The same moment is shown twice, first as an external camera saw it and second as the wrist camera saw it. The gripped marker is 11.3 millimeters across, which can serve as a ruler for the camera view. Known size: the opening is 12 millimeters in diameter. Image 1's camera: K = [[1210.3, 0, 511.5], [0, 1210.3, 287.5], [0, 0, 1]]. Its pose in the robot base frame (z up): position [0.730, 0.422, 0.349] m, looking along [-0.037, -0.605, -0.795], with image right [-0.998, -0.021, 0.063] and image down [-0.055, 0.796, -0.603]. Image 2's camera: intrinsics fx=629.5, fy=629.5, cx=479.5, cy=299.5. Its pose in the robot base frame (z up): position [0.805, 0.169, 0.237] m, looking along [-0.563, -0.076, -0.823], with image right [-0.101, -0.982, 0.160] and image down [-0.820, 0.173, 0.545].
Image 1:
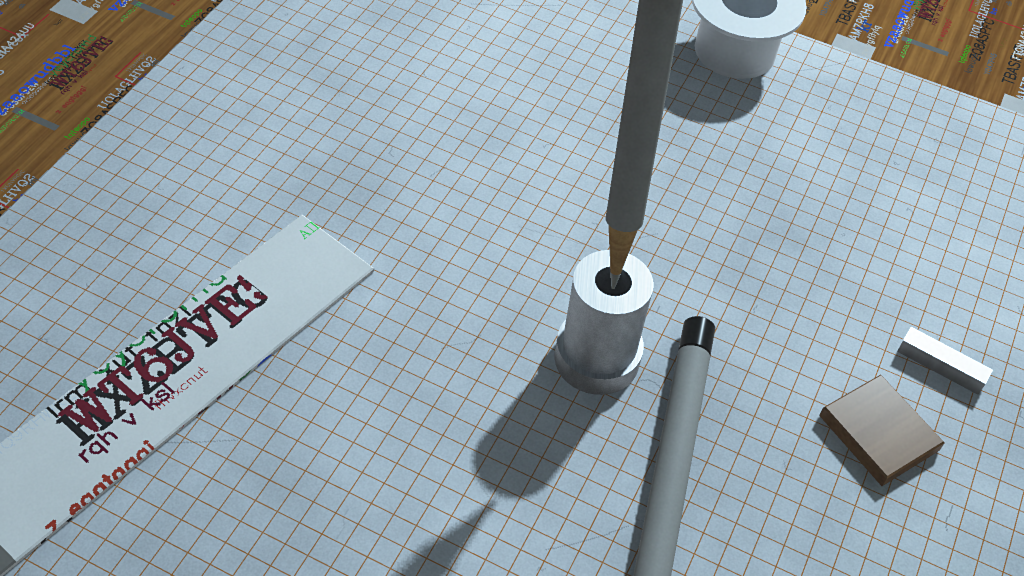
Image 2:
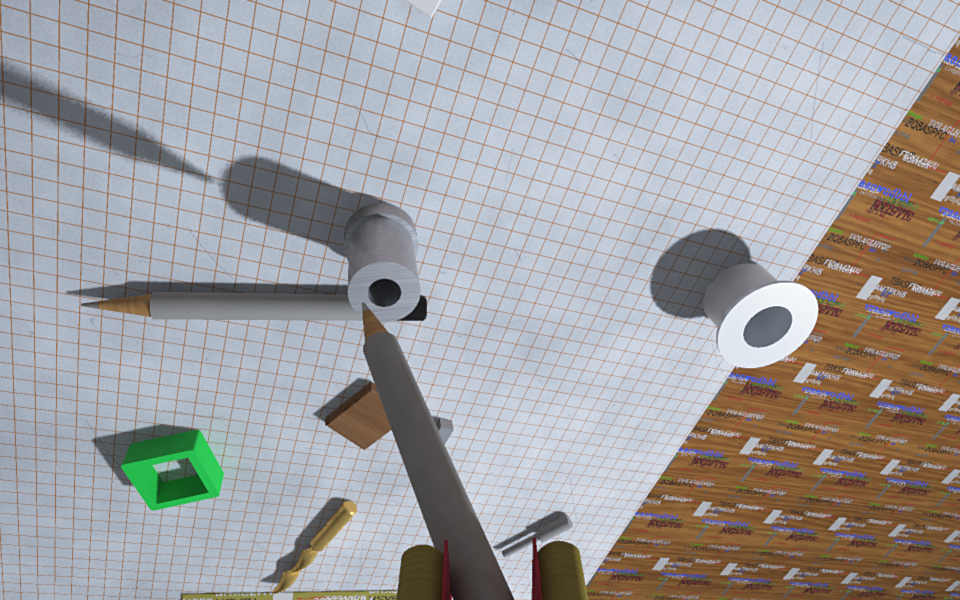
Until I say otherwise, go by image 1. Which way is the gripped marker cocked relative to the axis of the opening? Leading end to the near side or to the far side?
Near side
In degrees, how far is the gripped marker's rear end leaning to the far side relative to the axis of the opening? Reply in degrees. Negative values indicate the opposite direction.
11
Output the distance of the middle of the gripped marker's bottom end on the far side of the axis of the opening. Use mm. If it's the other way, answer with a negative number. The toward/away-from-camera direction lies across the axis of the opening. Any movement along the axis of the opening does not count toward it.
-8
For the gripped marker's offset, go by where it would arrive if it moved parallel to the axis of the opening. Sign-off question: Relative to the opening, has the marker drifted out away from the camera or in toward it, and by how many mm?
In toward the camera, 8 mm
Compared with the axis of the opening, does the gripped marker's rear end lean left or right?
Left
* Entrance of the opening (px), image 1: (613, 281)
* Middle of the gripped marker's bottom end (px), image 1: (613, 287)
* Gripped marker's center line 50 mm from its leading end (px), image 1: (635, 156)
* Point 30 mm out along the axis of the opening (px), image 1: (626, 220)
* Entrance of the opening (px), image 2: (384, 292)
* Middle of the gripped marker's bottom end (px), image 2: (363, 303)
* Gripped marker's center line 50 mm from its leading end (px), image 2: (399, 392)
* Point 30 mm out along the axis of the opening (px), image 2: (387, 343)
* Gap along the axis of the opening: 6 mm
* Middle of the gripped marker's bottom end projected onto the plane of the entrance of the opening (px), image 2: (363, 293)
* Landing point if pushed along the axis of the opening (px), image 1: (610, 299)
